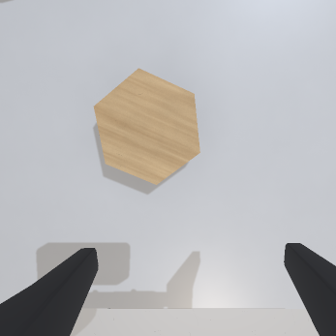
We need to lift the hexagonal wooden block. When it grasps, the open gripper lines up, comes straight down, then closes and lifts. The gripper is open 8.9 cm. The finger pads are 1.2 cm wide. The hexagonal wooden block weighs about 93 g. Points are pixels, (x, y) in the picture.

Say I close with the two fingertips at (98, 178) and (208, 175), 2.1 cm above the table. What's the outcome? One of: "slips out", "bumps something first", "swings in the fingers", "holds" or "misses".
slips out
